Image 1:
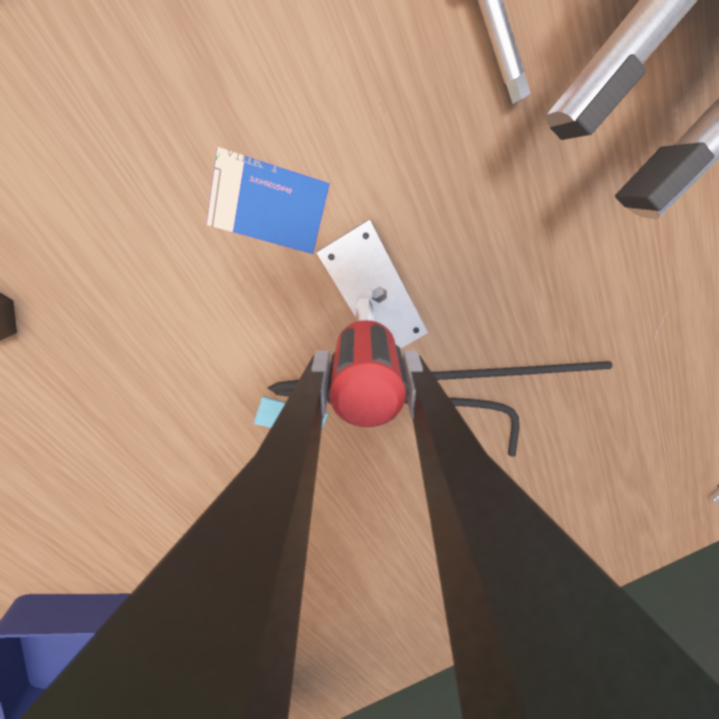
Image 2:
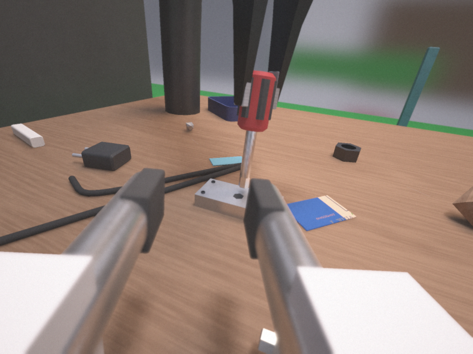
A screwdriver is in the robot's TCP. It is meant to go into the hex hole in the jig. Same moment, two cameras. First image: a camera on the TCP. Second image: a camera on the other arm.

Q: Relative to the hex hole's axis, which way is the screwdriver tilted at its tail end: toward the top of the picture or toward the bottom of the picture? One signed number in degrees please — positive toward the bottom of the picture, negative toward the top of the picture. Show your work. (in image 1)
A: Tip at (364, 305)
50 mm back along its center line: (365, 342)
If it were straight, that would be at (382, 334)
The difference has a component of 8.4 px toward the bottom of the picture
At about 2.16 px/mm, that's 8.4 / 2.16 = 3.9 mm
Its tail end leans asin(3.9 / 50) = 4° that way, so its tip points toward the top of the picture
Answer: 4
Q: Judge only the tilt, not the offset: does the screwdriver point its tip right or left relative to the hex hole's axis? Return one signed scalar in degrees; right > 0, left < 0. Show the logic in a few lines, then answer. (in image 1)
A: Tip at (364, 305)
50 mm back along its center line: (365, 342)
If it were straight, that would be at (382, 334)
The difference has a component of 16.0 px left
At about 2.26 px/mm, that's 16.0 / 2.26 = 7.1 mm
Its tail end leans asin(7.1 / 50) = 8° that way, so its tip points right
Answer: 8
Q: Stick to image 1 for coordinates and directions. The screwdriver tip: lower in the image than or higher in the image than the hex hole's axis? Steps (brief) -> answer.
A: Tip at (364, 305), hex hole at (379, 294)
Gap along the axis ≈ 4.5 mm
Pushed straight in, it lands at (363, 303)
Its miss has a component of 7.7 px toward the bottom of the picture
Scale that way ≈ 1.74 px/mm
Offset = 7.7 / 1.74 = 4.4 mm
Answer: lower
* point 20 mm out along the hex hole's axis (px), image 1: (386, 303)
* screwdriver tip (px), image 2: (243, 186)
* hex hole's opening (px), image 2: (238, 196)
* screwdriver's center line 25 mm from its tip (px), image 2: (247, 160)
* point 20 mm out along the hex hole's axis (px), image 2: (240, 176)
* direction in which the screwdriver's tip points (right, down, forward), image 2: [-0.13, 0.93, 0.33]
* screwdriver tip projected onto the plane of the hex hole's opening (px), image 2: (242, 190)
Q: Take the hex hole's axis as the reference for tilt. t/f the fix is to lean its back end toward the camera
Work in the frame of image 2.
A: true
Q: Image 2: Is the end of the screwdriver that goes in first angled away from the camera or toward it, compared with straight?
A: toward
